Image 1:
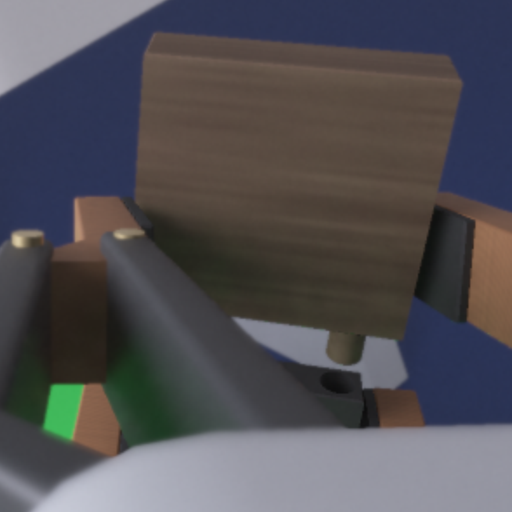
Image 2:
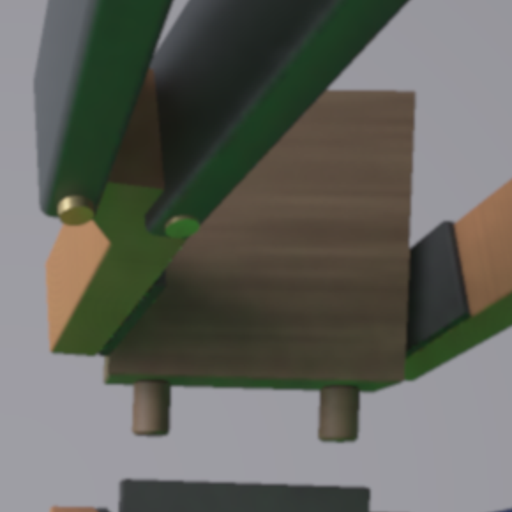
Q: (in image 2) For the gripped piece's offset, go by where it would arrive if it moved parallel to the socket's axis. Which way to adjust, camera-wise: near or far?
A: Far.

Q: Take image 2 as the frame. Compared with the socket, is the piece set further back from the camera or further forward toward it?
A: Further forward
